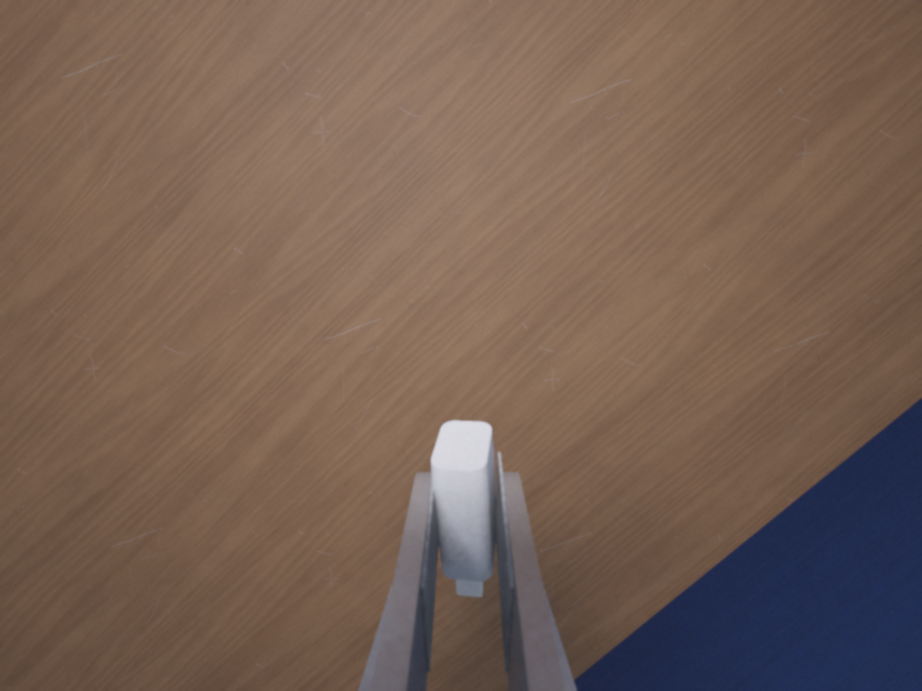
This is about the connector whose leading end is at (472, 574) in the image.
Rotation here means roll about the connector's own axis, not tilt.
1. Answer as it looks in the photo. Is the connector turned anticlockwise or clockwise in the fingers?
clockwise
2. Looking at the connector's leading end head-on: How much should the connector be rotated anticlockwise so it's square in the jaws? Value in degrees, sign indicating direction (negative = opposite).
-8
